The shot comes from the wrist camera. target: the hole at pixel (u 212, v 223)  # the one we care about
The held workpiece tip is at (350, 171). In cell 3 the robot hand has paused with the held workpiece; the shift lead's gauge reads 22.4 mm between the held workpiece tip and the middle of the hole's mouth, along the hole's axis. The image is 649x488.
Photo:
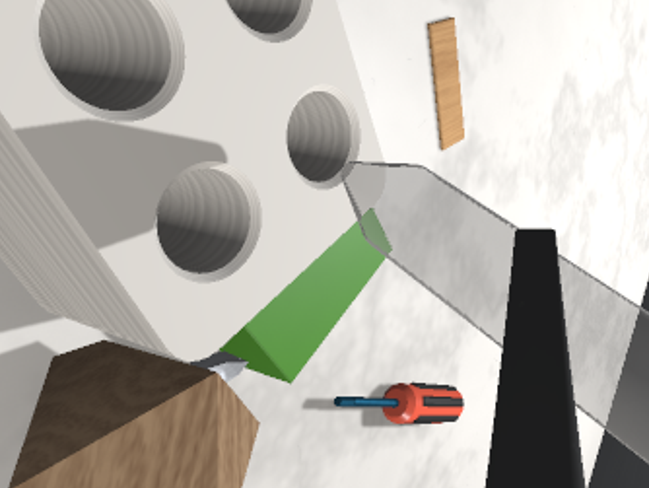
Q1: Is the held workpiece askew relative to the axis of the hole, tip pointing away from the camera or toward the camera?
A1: away
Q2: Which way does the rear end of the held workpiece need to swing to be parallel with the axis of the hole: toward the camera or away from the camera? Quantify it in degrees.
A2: 8 deg away
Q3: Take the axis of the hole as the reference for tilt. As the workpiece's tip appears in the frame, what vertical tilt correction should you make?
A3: Tip tilted down
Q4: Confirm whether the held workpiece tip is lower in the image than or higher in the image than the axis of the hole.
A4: higher
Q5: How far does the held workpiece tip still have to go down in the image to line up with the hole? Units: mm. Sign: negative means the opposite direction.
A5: 19
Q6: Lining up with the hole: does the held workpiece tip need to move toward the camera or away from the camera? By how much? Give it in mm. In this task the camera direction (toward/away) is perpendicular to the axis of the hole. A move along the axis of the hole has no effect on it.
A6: 20 mm toward
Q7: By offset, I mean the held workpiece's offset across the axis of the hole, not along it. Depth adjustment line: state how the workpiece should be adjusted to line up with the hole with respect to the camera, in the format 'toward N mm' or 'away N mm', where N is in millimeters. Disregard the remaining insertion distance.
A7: toward 20 mm
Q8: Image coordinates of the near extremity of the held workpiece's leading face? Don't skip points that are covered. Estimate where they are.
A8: (341, 169)
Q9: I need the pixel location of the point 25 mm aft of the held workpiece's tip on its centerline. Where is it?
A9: (411, 215)
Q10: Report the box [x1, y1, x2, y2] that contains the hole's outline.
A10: [162, 170, 255, 275]
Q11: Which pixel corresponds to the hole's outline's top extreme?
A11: (221, 170)
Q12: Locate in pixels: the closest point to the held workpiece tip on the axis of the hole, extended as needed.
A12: (280, 238)
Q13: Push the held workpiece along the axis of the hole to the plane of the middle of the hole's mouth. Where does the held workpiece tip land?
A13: (285, 160)
